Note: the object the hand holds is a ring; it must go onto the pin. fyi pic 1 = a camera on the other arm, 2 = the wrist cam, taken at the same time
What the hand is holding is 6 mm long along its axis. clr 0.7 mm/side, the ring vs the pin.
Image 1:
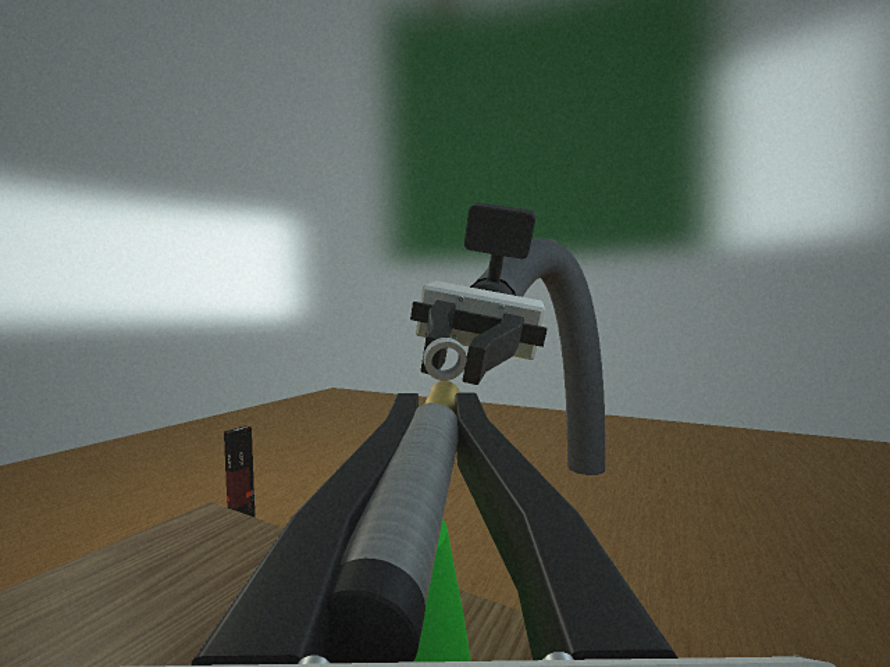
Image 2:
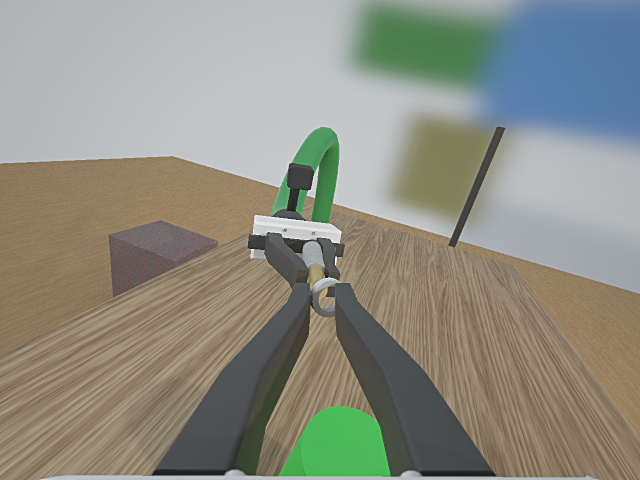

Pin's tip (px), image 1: (445, 394)
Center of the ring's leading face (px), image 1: (446, 361)
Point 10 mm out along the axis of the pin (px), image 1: (447, 387)
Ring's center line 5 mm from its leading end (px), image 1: (444, 358)
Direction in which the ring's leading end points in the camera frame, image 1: [0.17, 0.33, -0.93]
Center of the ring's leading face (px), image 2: (326, 295)
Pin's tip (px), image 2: (317, 289)
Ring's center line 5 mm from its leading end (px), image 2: (330, 298)
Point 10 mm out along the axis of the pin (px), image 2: (318, 295)
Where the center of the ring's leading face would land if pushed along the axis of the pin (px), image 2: (323, 280)
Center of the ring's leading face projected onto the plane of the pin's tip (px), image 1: (438, 378)
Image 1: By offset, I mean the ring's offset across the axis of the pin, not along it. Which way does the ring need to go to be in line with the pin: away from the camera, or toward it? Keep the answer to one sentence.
It needs to go away from the camera.
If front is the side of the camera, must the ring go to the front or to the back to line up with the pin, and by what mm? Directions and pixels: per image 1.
To the back, 7 mm.
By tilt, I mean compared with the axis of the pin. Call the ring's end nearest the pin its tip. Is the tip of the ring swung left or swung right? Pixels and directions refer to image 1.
It's swung right.
